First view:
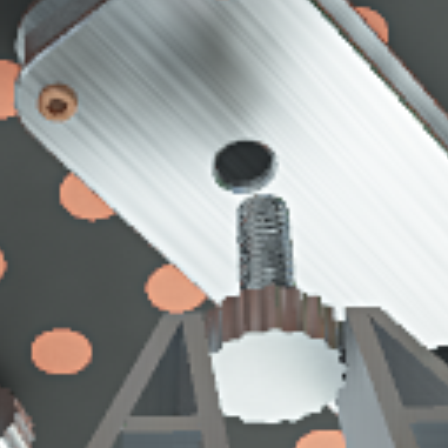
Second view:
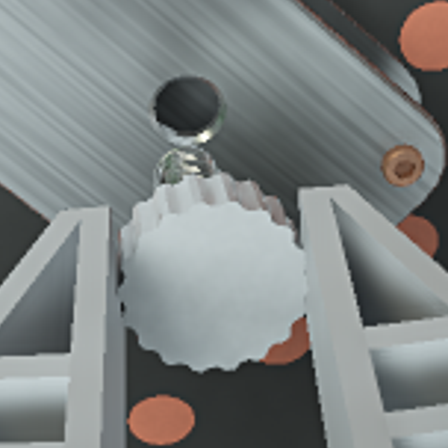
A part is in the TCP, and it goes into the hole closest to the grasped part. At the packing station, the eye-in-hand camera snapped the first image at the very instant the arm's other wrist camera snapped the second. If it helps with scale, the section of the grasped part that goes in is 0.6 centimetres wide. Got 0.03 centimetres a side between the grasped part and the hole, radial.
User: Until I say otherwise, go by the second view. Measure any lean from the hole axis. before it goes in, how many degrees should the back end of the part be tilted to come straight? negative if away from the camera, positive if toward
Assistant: -8°

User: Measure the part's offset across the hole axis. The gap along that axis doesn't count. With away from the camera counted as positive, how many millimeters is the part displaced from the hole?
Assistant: 1.3 mm

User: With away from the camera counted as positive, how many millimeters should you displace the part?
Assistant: -1.3 mm

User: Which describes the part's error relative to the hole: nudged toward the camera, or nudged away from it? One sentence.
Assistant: It's nudged away from the camera.

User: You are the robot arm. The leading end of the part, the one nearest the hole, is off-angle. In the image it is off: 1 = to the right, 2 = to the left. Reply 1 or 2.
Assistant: 2

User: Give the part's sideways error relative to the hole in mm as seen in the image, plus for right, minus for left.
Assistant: -0.9 mm

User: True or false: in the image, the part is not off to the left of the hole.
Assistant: False
